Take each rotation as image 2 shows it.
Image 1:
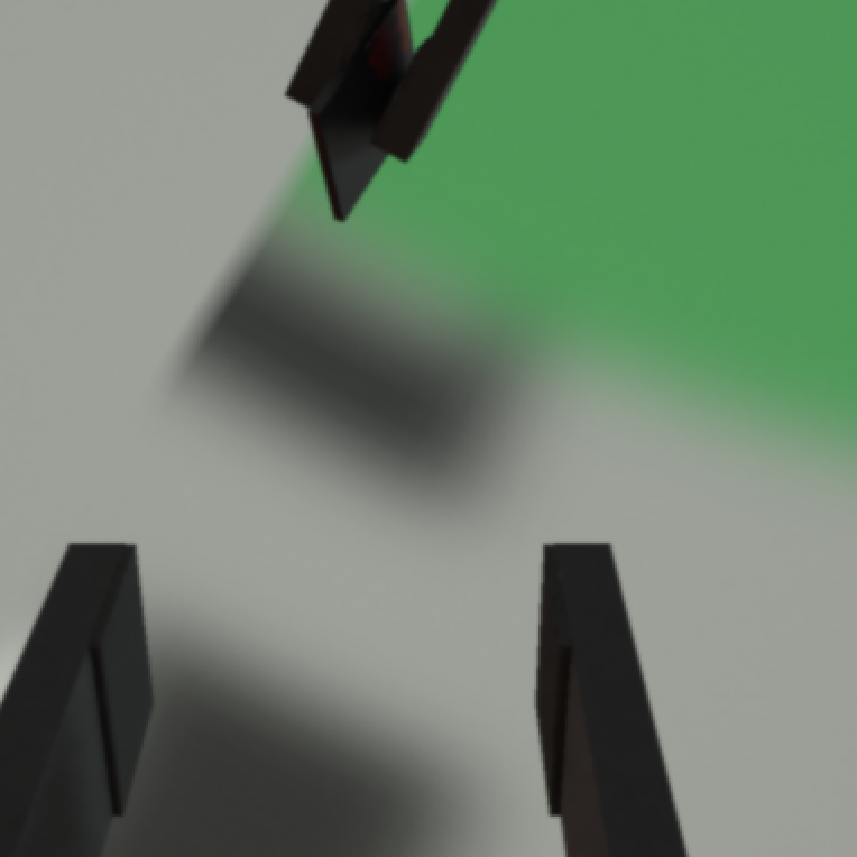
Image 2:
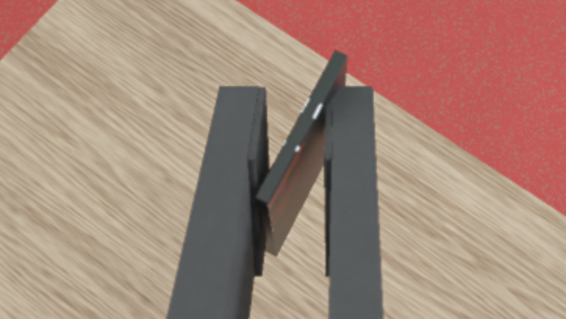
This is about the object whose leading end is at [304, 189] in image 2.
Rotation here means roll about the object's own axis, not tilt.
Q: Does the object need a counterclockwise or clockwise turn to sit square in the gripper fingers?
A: Counterclockwise

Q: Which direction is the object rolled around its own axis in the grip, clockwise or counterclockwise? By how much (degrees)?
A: 25.9° clockwise
